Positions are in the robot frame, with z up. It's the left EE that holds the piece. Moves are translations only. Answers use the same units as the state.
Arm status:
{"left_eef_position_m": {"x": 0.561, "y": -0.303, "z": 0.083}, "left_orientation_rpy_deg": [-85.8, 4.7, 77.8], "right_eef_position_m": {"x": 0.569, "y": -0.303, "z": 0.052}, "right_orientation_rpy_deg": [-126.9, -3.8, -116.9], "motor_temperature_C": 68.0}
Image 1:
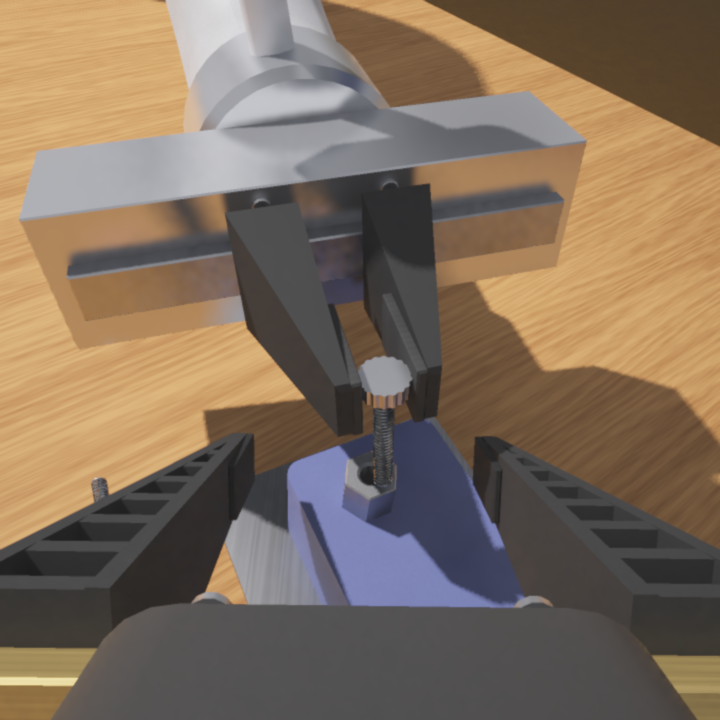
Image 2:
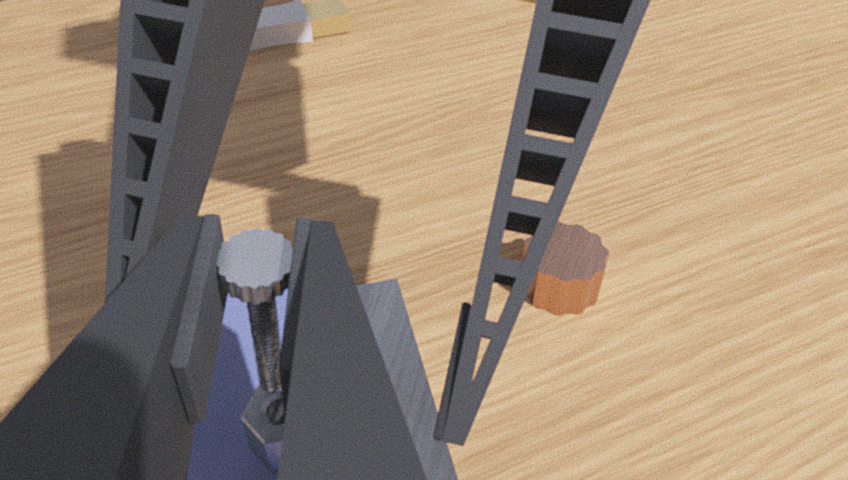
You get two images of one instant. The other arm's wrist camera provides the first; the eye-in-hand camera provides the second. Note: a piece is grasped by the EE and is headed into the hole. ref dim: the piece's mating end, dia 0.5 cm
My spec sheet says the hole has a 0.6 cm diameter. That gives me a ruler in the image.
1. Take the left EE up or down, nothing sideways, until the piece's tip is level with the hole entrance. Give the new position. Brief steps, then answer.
Now at {"x": 0.561, "y": -0.303, "z": 0.083}
Move by {"x": 0.000, "y": 0.000, "z": -0.003}
x: 0.561 + 0.000 = 0.561
y: -0.303 + 0.000 = -0.303
z: 0.083 - 0.003 = 0.080
Answer: {"x": 0.561, "y": -0.303, "z": 0.080}
